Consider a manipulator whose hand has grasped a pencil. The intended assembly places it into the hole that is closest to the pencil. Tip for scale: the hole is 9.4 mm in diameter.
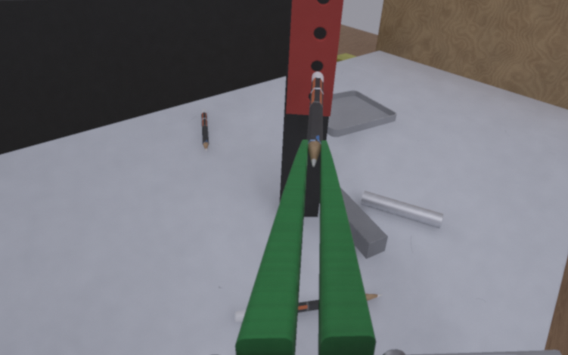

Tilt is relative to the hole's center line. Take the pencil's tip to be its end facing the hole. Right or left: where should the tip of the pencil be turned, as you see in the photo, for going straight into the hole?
left
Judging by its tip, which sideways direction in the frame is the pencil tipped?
Right
